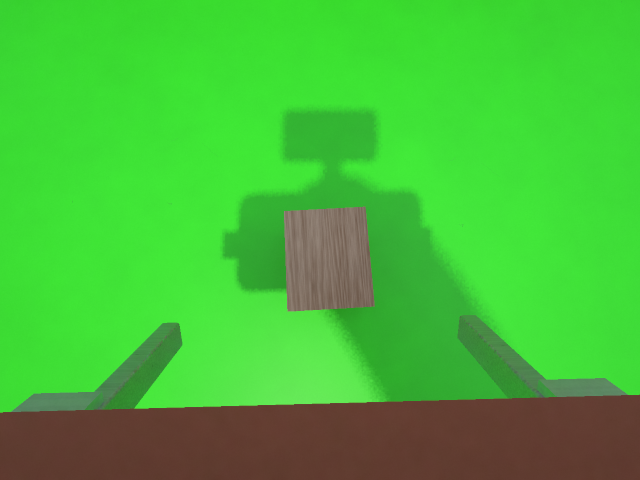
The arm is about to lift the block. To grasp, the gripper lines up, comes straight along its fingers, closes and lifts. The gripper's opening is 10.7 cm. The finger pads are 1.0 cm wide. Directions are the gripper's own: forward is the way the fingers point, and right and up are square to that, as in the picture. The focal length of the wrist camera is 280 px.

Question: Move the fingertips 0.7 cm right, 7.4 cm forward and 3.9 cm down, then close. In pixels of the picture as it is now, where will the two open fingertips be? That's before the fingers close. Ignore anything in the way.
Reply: [251, 322] and [409, 318]

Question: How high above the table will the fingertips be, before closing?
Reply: 1.2 cm

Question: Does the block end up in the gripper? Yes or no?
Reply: No

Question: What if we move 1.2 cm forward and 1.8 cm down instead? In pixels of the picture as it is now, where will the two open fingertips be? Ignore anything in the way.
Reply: [199, 354] and [441, 348]

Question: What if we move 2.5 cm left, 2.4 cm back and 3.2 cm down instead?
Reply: [85, 465] and [410, 456]

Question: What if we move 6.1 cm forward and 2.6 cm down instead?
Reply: [233, 315] and [406, 310]

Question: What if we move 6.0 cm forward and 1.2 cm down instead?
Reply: [230, 295] and [407, 291]

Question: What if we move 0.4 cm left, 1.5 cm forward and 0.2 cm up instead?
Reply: [188, 310] and [433, 304]

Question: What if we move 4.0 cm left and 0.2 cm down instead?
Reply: [77, 341] and [354, 334]

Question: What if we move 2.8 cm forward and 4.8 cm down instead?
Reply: [219, 385] and [422, 379]
